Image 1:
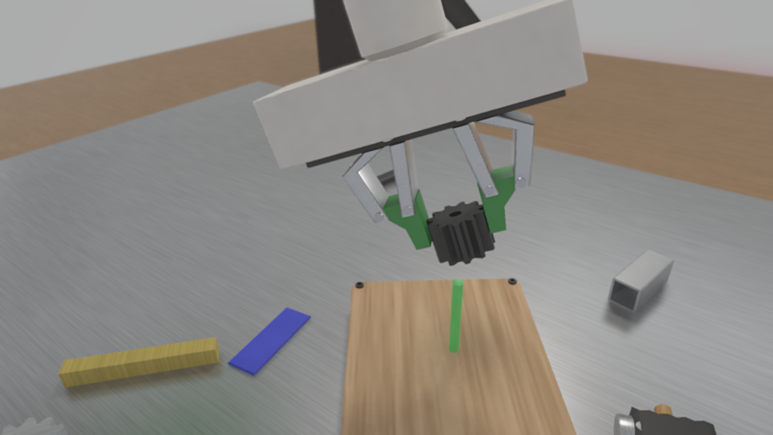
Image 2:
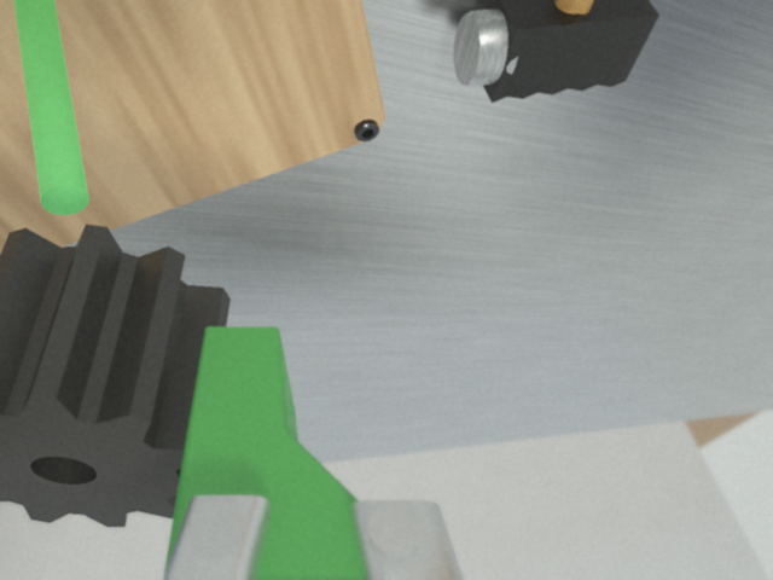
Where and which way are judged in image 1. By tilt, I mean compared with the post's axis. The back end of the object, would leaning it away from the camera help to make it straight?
No

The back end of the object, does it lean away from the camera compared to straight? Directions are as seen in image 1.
Yes

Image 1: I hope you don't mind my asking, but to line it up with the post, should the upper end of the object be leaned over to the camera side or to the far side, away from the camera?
Camera side

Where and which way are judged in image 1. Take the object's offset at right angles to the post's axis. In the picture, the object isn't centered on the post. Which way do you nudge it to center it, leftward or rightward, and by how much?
Leftward, 3 mm

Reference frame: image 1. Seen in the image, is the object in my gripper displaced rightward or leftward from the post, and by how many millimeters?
Rightward, 3 mm

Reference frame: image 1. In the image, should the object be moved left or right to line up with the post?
Left

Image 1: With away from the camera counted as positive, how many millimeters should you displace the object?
-1 mm

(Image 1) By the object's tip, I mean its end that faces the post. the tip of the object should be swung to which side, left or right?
left

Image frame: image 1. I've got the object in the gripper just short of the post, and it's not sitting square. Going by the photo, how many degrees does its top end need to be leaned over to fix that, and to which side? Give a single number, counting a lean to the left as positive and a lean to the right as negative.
-18°

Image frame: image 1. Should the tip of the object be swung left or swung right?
It should be swung left.
